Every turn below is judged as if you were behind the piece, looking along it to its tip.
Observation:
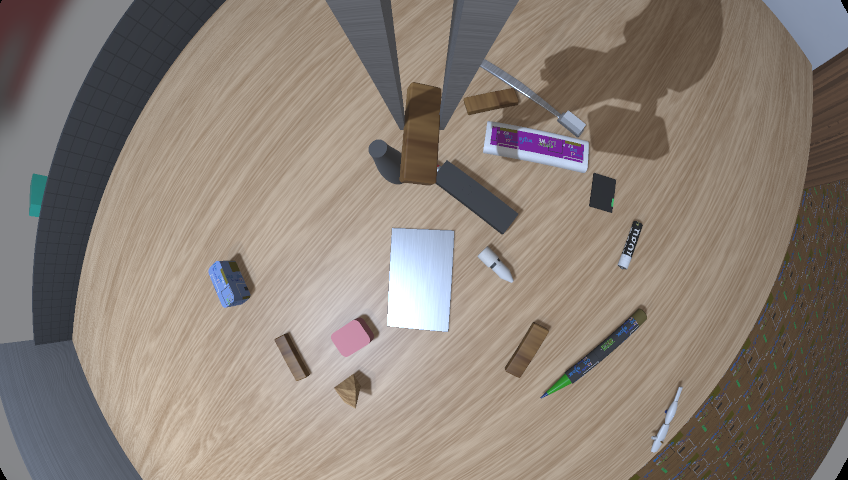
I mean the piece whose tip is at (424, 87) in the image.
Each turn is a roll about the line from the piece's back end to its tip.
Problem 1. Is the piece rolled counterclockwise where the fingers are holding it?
No
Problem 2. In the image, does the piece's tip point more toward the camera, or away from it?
Away
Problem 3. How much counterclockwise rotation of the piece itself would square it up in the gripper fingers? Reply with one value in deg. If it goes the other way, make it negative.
+19
